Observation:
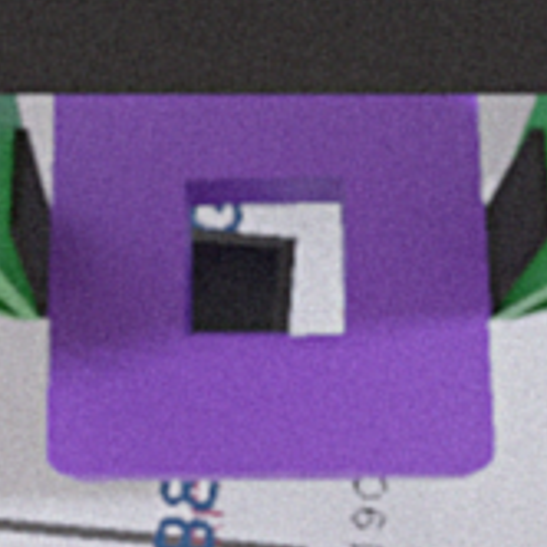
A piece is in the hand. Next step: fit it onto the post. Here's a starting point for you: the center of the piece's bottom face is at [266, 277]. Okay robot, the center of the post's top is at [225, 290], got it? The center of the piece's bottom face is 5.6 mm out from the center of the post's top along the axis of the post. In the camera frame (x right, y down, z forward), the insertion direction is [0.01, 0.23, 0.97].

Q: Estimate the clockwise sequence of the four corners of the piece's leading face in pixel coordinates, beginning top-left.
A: [69, 92], [461, 82], [480, 479], [61, 482]
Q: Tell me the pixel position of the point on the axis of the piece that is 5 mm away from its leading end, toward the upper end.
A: [265, 265]
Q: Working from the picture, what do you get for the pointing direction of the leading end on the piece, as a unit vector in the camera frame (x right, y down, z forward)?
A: [0.07, 0.20, 0.98]
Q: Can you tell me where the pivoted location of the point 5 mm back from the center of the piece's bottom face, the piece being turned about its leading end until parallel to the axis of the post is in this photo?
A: [268, 263]
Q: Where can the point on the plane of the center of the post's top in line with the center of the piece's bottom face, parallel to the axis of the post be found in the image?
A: [263, 292]
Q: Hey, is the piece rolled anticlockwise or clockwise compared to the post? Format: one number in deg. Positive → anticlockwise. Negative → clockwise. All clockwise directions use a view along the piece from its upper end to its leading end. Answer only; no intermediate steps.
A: 5
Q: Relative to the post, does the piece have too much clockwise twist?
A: No.
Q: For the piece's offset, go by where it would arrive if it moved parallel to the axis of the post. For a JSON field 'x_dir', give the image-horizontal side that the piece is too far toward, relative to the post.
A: right
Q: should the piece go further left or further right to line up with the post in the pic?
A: further left
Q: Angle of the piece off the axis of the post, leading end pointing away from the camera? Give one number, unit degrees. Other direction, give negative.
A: 3
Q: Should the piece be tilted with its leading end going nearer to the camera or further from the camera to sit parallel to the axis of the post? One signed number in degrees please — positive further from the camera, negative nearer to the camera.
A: -3
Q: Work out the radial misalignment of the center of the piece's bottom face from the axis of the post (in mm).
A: 4.0 mm
